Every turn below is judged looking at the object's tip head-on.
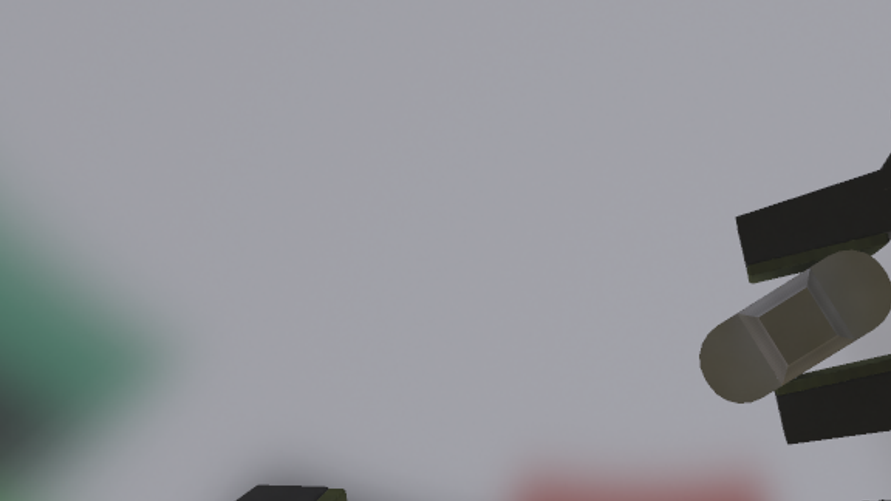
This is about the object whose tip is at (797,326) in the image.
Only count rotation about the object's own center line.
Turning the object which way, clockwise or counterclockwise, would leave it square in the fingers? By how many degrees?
19° clockwise

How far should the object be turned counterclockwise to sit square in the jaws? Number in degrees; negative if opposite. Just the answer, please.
-19
